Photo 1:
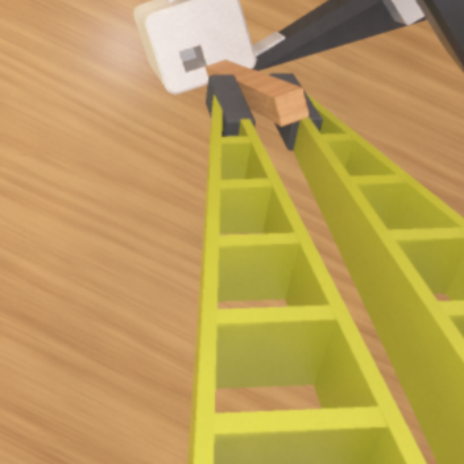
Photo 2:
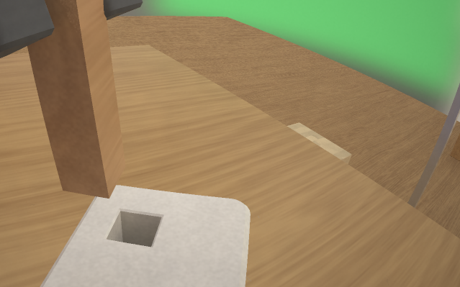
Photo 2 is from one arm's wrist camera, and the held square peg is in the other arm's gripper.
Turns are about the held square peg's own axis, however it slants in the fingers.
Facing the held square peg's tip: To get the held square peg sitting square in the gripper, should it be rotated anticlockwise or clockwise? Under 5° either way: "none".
anticlockwise
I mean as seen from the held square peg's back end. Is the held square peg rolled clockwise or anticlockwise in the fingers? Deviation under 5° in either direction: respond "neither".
anticlockwise
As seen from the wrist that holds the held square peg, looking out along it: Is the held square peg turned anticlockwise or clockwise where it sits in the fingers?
anticlockwise
